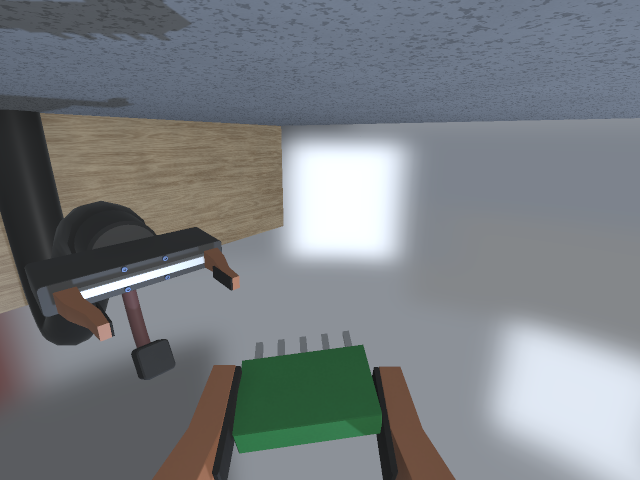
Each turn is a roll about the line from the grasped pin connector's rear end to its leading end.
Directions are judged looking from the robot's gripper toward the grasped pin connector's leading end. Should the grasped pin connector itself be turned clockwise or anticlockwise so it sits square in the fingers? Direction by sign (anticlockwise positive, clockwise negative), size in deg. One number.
-7
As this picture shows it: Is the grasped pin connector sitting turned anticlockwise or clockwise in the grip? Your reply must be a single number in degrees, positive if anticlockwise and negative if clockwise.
7
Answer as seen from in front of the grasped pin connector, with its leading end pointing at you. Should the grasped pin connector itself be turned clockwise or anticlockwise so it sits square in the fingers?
Anticlockwise
